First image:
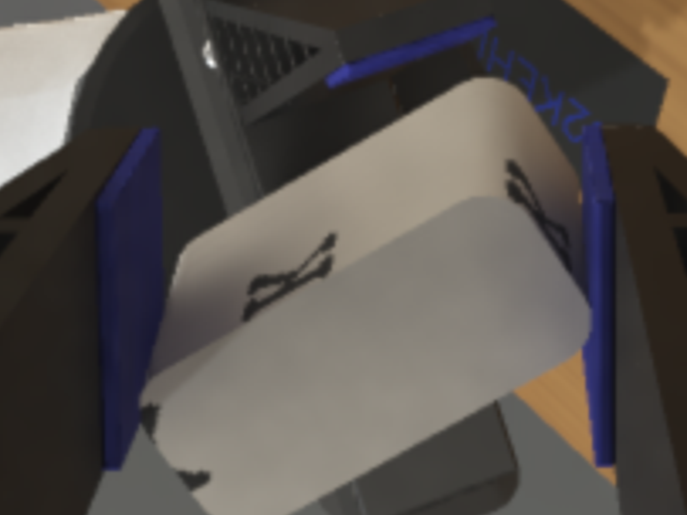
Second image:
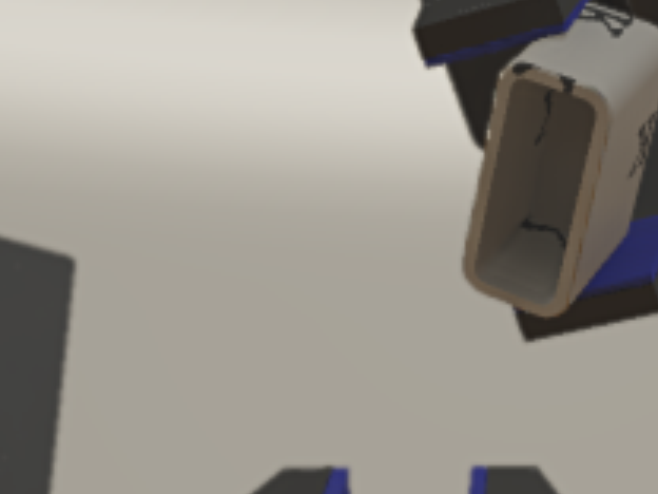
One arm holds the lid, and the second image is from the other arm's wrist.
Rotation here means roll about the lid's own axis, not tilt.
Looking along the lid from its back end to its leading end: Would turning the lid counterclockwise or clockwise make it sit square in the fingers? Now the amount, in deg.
32° clockwise

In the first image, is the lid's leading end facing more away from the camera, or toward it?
away
